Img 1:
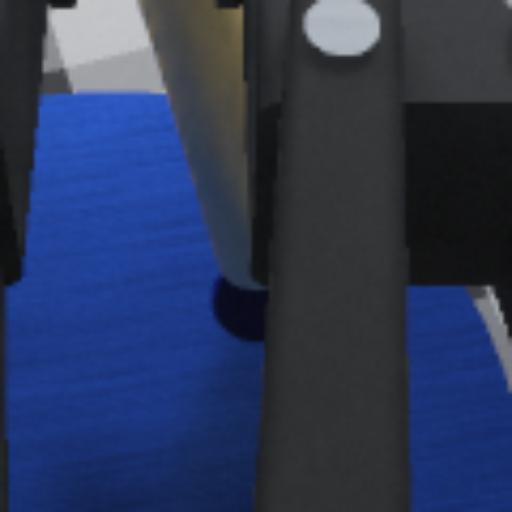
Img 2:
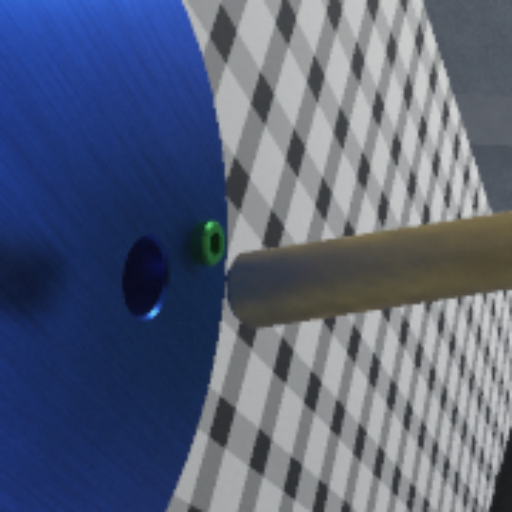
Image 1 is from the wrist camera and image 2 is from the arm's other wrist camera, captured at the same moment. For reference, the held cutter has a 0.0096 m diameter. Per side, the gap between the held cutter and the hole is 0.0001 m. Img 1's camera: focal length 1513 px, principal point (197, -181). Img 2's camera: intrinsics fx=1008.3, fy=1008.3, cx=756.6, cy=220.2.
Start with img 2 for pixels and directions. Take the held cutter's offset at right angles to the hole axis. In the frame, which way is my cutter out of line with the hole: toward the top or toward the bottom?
bottom
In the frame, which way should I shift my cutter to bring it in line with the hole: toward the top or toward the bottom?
top
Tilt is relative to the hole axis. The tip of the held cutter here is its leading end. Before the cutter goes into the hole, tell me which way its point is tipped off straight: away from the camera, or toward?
Away
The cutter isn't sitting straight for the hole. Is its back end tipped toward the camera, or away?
Toward
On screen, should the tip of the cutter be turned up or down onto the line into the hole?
up
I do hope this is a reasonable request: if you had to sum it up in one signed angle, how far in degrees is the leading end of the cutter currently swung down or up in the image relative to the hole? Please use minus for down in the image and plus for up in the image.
-11°
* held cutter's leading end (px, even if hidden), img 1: (261, 255)
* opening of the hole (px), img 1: (257, 299)
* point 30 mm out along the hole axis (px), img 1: (264, 142)
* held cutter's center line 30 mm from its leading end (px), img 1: (210, 62)
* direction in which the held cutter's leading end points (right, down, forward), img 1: [0.19, 0.78, 0.60]
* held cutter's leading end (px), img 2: (242, 291)
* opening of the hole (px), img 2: (147, 277)
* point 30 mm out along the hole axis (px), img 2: (394, 286)
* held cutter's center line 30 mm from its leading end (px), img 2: (483, 254)
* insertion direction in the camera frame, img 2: [-1.00, -0.04, -0.06]
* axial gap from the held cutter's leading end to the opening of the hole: 12.0 mm
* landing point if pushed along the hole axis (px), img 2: (141, 288)
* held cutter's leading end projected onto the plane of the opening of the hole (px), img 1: (259, 313)
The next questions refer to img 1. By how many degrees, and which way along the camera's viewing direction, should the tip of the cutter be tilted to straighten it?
5° away from the camera
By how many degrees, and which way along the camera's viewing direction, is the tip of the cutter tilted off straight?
5° toward the camera
